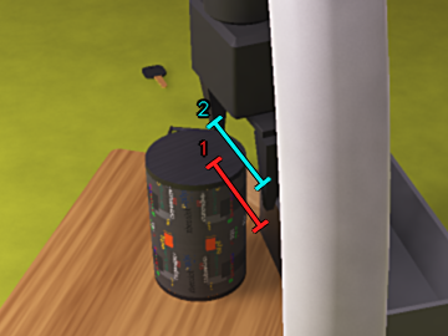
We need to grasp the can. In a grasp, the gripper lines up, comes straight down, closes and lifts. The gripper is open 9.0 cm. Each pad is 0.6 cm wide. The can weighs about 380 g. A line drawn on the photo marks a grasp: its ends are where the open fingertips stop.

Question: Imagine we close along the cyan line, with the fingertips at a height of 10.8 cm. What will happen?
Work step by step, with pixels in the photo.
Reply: Open fingertips: (214, 122) and (262, 183)
Way in: clear.
The fingers overlap it by 0.2 cm from their tips.
They meet a corner or a slope.
That's too steep for friction to hold.
Answer: It slips out as the fingers close.
